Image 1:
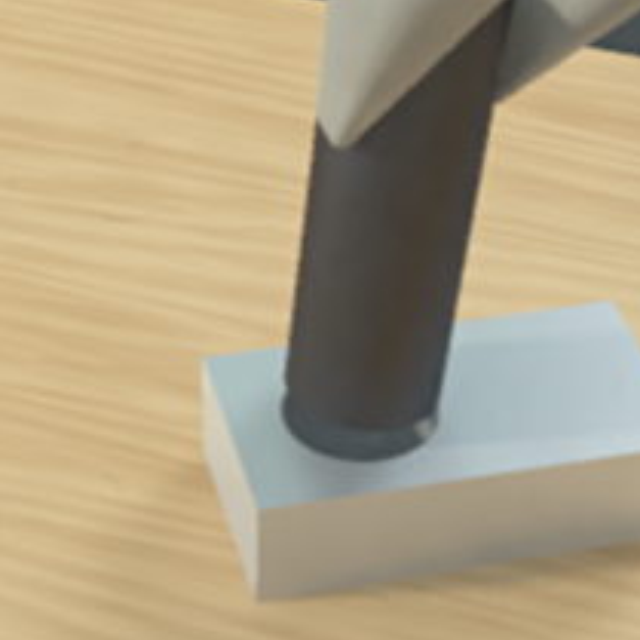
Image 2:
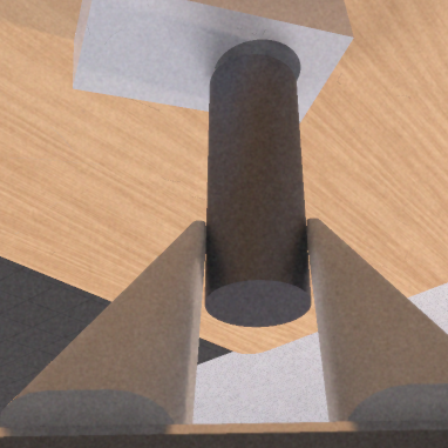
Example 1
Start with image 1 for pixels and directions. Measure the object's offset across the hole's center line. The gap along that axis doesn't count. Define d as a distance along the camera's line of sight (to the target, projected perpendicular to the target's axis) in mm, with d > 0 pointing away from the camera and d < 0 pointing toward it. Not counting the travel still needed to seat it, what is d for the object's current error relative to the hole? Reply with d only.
2.3
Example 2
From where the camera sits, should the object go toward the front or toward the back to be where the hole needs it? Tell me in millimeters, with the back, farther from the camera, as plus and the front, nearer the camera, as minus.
-2.3 mm
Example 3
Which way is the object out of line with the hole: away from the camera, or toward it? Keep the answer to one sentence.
It is out of line away from the camera.
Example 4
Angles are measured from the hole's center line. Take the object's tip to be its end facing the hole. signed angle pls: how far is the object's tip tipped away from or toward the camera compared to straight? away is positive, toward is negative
-3°
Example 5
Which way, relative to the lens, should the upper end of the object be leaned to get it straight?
Toward the lens
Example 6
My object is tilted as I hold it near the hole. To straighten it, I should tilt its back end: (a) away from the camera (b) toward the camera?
b
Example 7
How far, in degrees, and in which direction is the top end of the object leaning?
4° to the right
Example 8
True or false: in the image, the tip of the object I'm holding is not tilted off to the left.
False
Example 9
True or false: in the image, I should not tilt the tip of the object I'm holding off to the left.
True
